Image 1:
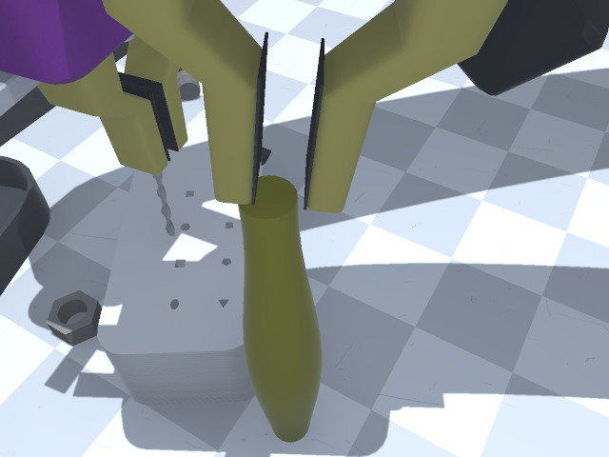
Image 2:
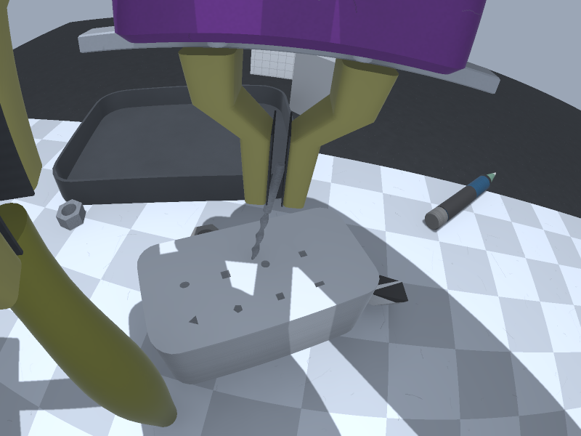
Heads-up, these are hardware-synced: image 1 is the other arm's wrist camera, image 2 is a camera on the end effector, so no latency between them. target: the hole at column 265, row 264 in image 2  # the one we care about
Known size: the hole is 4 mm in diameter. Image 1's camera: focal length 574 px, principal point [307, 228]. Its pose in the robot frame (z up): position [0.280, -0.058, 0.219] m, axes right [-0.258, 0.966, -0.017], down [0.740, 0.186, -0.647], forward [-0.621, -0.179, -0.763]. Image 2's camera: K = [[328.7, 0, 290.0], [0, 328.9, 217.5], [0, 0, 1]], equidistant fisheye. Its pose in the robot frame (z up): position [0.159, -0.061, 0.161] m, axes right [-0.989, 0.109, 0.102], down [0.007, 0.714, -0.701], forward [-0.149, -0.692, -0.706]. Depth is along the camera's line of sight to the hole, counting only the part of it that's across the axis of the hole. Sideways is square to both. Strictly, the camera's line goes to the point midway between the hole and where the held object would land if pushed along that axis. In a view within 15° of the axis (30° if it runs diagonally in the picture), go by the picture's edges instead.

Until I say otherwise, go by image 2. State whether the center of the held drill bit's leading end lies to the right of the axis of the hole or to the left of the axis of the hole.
Left
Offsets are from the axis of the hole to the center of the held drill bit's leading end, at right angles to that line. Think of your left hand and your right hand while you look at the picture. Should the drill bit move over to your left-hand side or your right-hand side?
It should move over to the right-hand side.
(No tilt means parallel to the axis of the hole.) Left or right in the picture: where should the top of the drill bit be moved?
Left
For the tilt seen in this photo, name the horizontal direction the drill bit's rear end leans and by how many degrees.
Right, 10.0°
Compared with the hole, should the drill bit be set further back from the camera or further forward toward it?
Further forward
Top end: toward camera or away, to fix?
toward
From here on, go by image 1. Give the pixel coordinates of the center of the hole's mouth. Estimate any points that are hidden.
[185, 226]
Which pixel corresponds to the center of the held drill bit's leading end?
[171, 234]
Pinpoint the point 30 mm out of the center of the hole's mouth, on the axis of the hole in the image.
[170, 173]
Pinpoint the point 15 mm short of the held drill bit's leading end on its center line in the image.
[164, 204]
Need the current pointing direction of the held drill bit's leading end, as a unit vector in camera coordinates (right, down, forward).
[0.04, 0.78, 0.62]
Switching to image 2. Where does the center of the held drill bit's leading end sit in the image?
[253, 257]
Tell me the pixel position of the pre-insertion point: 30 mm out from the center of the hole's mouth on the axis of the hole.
[268, 216]
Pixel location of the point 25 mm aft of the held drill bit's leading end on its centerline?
[265, 216]
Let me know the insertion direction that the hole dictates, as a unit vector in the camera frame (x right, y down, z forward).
[-0.10, 0.70, 0.71]
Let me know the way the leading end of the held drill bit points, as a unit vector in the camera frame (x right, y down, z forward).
[-0.27, 0.74, 0.62]
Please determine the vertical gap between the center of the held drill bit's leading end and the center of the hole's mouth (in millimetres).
0.4
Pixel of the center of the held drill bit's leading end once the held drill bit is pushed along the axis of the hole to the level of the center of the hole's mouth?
[253, 257]
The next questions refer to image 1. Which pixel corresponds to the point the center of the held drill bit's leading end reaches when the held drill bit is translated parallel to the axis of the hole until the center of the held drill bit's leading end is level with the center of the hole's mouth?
[171, 234]
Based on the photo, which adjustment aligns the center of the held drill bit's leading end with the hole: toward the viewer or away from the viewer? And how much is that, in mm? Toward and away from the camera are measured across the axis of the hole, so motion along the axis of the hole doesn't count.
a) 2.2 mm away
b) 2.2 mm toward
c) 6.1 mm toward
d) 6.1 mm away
a
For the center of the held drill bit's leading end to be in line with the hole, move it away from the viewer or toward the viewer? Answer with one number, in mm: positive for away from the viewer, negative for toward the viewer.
+2.2
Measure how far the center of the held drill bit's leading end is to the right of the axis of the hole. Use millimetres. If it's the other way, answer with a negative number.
-6.0
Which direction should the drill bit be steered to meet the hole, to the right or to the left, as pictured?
It should be steered to the right.
